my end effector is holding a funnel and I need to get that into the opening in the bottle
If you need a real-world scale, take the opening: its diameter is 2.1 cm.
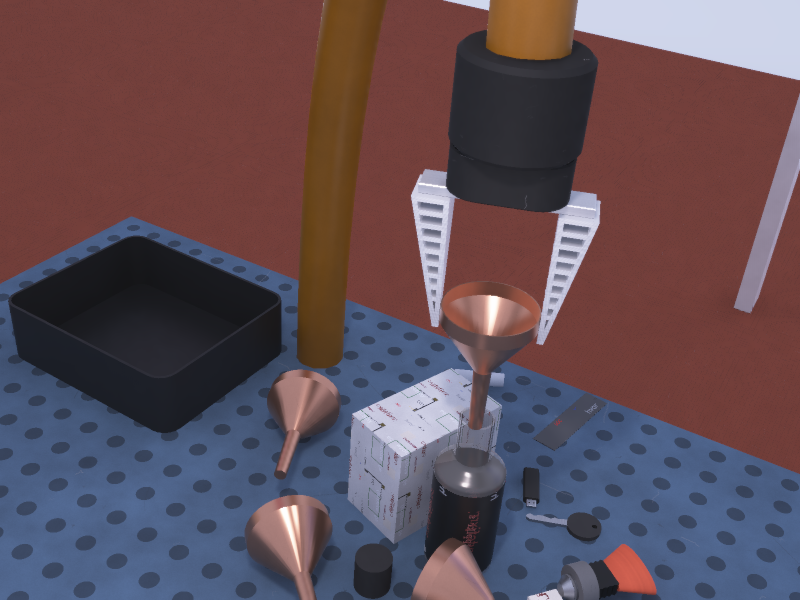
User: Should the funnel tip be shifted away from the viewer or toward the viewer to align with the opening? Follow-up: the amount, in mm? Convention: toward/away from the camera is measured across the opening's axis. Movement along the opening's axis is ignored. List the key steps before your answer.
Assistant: Tip at [475, 425], opening at [477, 417]
Gap along the axis ≈ 0.1 mm
Pushed straight in, it lands at [475, 425]
Its miss has a component of 7.9 px toward the viewer
Scale that way ≈ 0.97 px/mm
Offset = 7.9 / 0.97 = 8.1 mm
Answer: 8.1 mm away
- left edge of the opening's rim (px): [461, 415]
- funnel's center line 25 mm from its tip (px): [479, 395]
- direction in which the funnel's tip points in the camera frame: [-0.06, 0.84, 0.54]
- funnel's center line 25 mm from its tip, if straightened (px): [479, 395]
